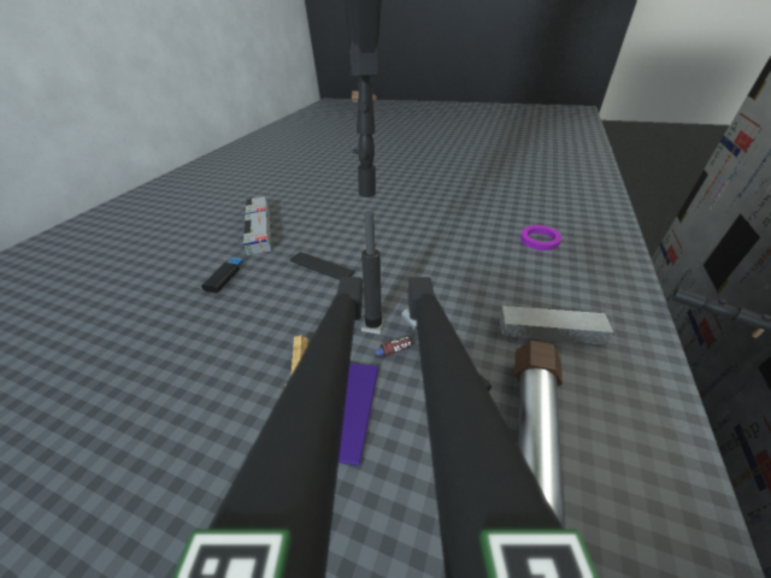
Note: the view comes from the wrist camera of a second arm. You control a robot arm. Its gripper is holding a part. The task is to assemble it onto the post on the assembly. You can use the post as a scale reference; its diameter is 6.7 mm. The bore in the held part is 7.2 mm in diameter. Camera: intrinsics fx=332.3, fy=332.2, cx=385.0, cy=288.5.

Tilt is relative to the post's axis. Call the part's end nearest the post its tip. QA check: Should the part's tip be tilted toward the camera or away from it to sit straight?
The tip should be tilted 5° toward the camera.
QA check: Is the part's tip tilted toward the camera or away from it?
The tip is tilted 5° away from the camera.
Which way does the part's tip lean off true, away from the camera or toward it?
Away
